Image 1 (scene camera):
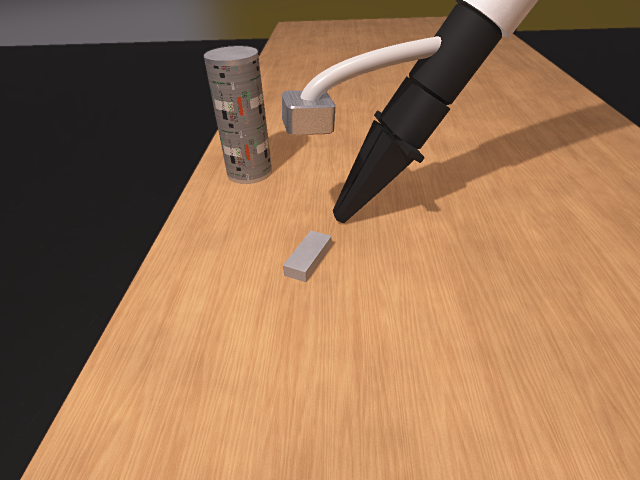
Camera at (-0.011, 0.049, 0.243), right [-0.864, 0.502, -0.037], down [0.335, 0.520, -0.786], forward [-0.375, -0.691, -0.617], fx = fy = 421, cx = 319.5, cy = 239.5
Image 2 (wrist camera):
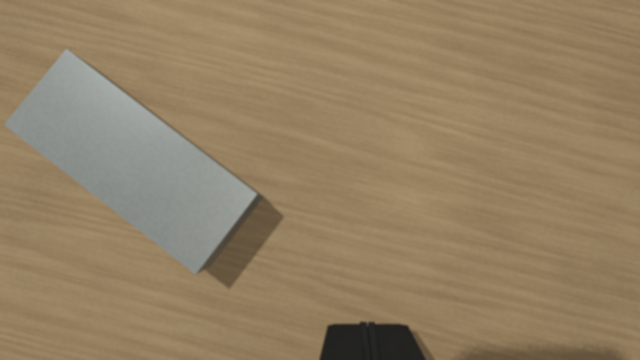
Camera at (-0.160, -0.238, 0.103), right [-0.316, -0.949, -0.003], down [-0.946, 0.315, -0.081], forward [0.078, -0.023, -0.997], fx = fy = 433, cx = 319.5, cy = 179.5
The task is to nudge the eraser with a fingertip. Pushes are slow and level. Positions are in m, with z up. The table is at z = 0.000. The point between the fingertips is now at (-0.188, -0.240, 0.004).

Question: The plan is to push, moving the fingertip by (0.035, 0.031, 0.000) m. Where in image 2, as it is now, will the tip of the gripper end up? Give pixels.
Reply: (186, 228)

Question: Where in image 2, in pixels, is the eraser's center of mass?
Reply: (140, 162)

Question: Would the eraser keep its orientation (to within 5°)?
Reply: No.

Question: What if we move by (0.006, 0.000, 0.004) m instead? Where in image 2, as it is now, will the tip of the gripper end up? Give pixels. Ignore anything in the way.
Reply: (358, 310)
